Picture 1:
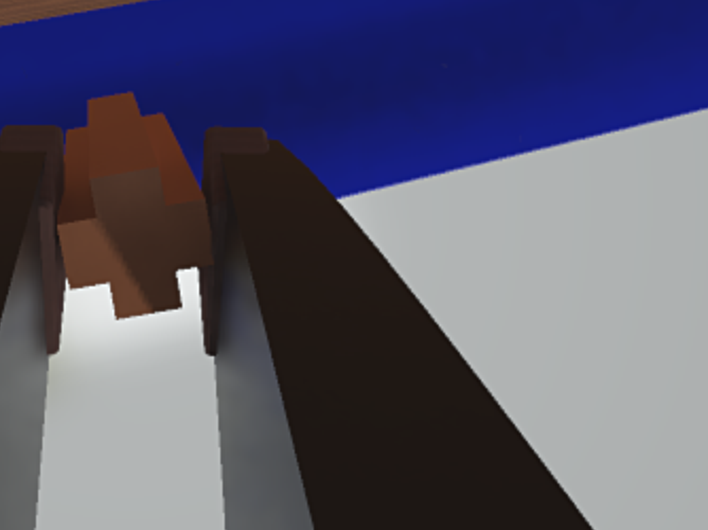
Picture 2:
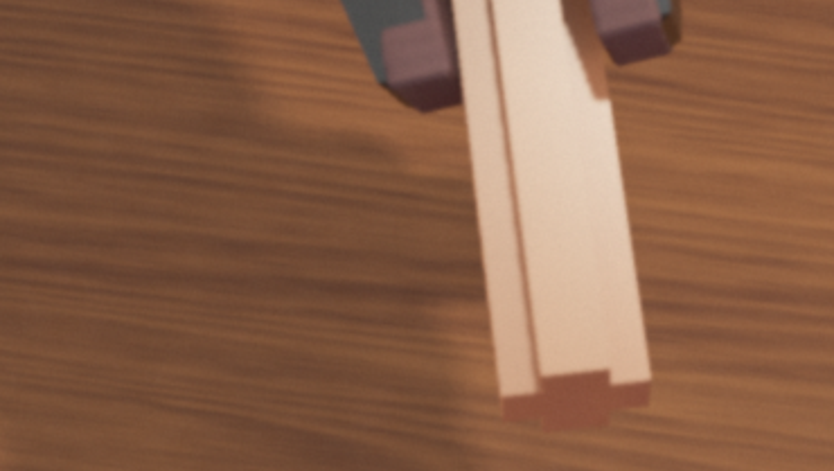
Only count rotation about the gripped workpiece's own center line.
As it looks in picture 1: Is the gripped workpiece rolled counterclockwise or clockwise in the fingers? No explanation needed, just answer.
Counterclockwise

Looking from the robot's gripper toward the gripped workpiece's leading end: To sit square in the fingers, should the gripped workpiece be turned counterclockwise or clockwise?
Clockwise
